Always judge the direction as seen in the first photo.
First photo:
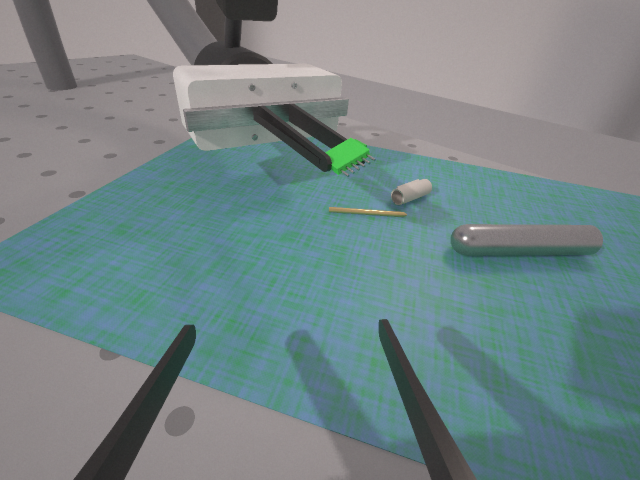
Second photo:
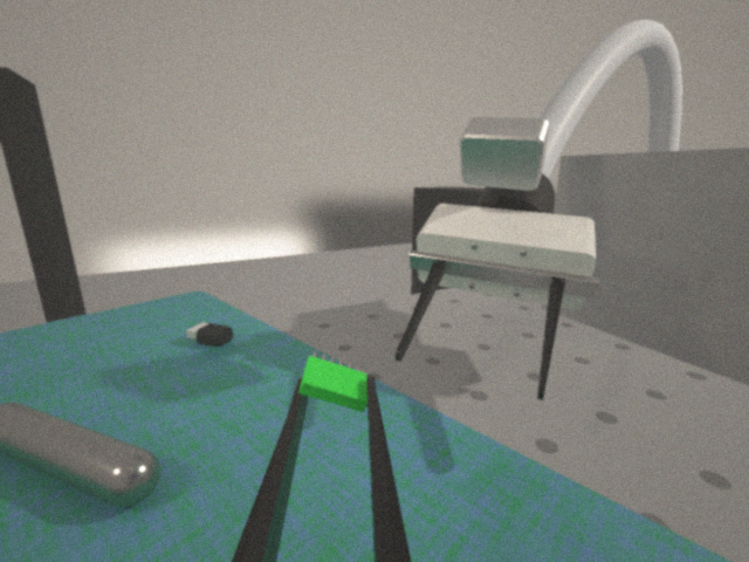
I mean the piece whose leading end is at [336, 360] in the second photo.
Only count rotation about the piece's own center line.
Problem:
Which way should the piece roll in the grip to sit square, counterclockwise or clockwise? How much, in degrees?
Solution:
clockwise, 21°

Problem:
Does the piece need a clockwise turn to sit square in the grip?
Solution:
yes
